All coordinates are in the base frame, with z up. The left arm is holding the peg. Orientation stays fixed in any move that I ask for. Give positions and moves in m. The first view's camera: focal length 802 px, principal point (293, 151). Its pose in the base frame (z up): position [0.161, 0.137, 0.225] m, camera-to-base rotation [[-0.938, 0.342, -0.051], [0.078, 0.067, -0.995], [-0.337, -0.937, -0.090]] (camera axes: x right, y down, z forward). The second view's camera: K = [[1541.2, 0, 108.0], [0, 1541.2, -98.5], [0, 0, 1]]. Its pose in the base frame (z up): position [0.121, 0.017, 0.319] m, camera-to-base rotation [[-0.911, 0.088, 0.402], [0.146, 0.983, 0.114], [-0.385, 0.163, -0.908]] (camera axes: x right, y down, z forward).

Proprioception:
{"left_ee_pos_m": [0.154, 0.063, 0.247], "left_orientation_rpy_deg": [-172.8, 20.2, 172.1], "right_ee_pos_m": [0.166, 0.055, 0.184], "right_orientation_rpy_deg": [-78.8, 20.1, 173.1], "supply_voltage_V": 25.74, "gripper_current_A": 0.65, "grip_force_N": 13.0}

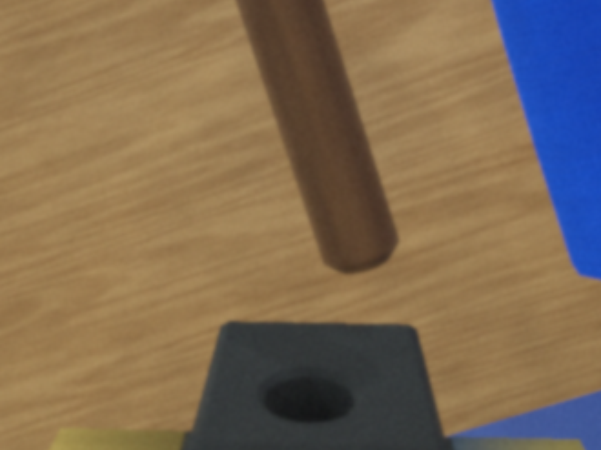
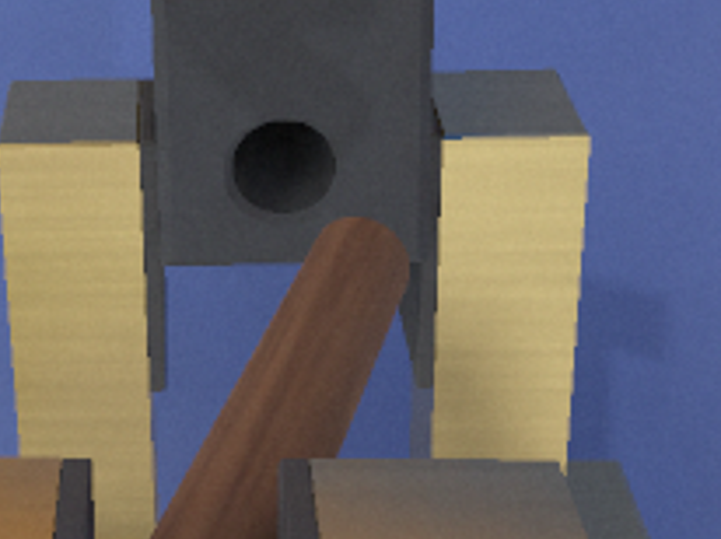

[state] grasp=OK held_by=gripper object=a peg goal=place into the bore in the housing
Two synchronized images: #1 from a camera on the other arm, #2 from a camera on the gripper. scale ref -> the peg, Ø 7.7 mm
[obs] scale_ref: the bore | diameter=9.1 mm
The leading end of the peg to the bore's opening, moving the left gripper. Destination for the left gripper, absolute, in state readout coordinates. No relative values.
[0.163, 0.060, 0.236]
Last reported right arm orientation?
[-78.8, 20.1, 173.1]
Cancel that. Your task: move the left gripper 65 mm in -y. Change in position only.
[0.000, -0.065, 0.000]
